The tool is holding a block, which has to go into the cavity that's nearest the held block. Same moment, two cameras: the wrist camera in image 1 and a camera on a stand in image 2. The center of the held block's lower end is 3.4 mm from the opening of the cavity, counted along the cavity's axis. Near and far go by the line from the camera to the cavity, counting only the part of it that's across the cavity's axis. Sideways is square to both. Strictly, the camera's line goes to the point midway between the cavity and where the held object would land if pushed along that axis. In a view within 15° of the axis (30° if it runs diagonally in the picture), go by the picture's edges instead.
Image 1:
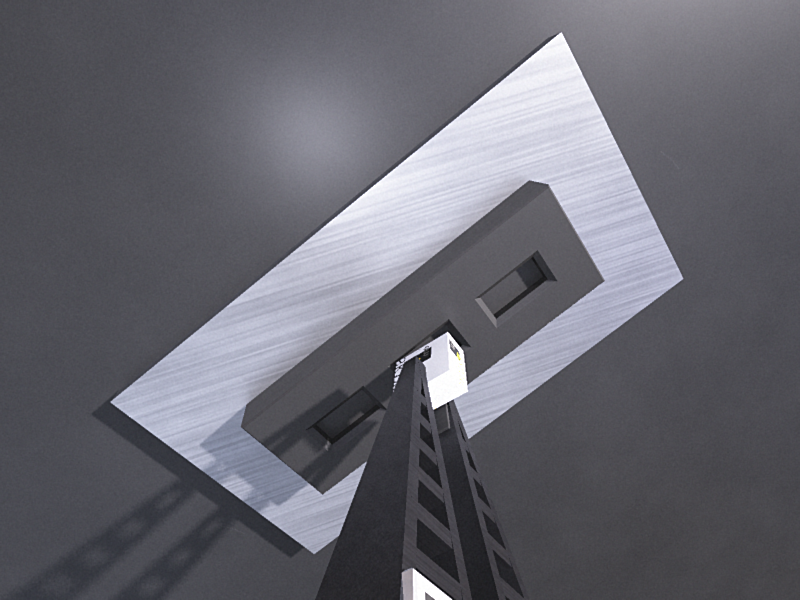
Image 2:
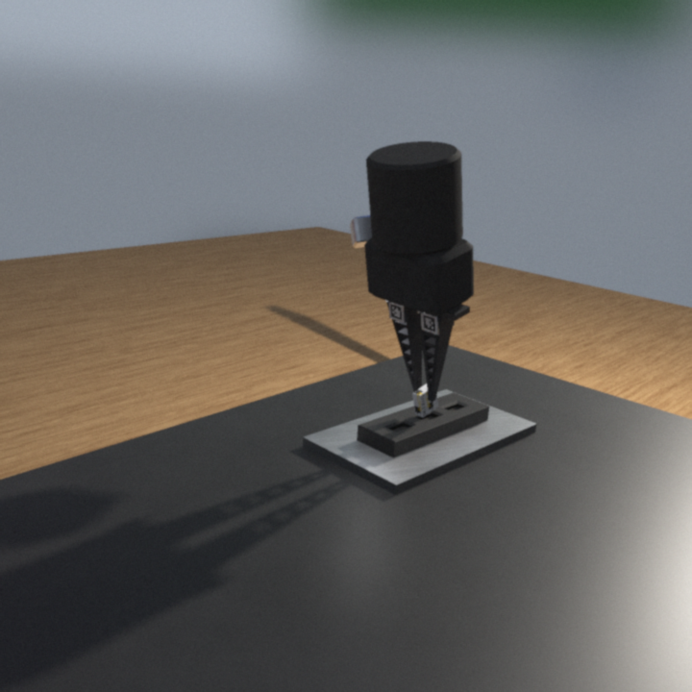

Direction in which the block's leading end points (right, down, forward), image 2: [0.16, 0.89, 0.43]

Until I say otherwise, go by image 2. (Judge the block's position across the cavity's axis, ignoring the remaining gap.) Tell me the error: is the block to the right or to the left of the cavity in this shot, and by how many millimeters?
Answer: To the left, 2 millimeters

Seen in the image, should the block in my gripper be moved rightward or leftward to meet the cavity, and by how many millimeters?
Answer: Rightward, 2 mm

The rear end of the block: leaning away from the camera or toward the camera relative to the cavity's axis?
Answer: Toward

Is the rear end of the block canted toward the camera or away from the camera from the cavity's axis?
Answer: Toward
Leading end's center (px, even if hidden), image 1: (429, 356)
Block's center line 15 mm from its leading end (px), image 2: (425, 396)

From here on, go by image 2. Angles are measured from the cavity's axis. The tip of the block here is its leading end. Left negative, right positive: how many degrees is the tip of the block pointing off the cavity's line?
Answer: 12°

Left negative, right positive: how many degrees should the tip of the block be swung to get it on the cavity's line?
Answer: -12°

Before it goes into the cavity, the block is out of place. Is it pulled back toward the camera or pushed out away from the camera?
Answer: Pushed out
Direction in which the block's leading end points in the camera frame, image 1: [0.06, -0.44, 0.89]
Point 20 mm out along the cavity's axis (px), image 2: (430, 394)
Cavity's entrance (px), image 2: (428, 415)
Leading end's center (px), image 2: (427, 411)
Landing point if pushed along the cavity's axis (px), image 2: (426, 414)
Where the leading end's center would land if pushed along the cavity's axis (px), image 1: (427, 351)

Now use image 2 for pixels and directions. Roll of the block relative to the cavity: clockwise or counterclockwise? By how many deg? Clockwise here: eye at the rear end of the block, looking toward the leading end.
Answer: 0°
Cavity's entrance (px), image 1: (430, 356)
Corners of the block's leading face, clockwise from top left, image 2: (416, 415), (430, 404), (437, 407), (423, 417)
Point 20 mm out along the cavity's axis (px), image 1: (445, 386)
